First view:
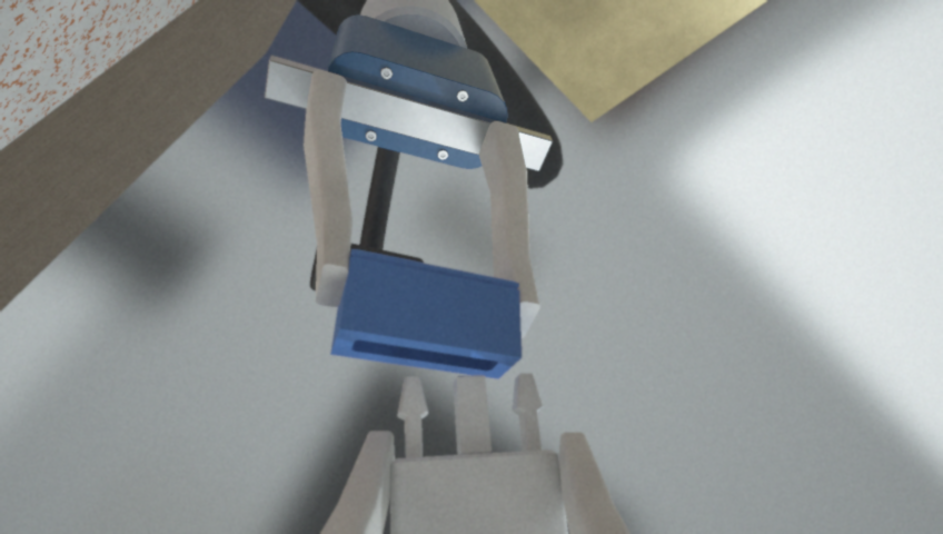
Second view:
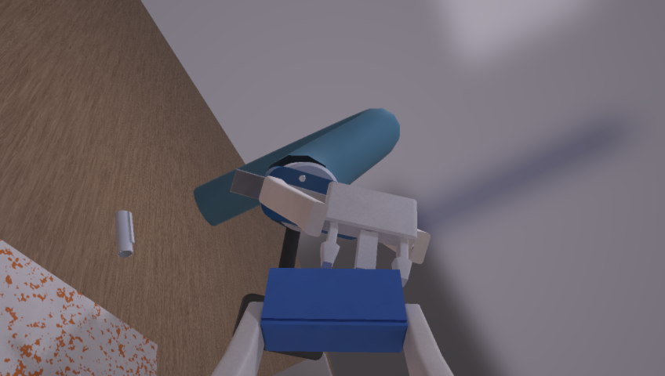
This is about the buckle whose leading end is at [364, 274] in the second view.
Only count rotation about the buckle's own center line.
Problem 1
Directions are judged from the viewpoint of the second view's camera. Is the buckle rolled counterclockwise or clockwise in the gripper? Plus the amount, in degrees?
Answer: Counterclockwise, 11°
